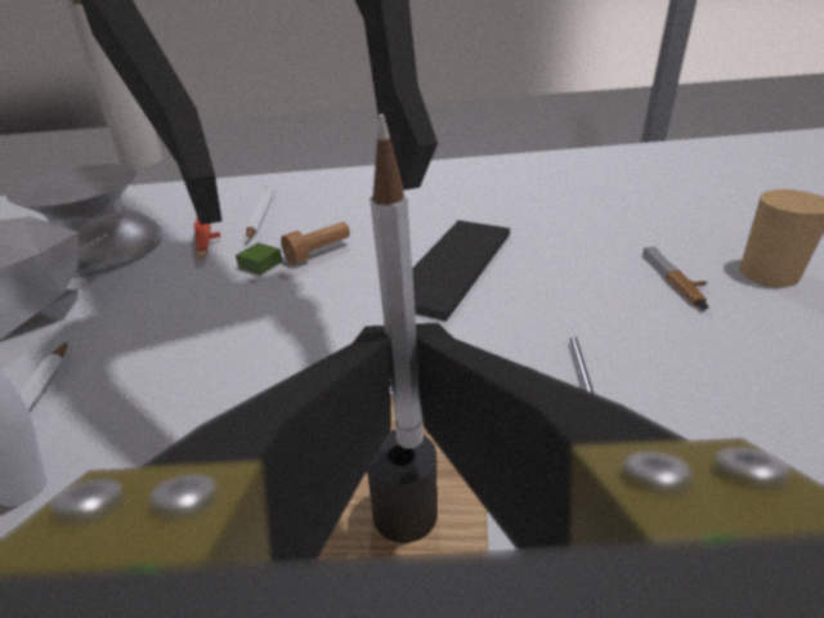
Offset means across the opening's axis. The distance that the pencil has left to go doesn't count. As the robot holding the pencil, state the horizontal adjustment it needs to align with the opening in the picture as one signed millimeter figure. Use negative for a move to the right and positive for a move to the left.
+3.2 mm

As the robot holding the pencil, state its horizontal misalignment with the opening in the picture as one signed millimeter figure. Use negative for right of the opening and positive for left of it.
-3.2 mm

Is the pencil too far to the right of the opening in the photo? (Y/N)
Y

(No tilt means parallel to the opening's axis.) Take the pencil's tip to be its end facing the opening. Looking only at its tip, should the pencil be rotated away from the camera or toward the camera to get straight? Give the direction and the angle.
Toward the camera, 6°

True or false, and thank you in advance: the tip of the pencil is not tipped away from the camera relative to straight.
False
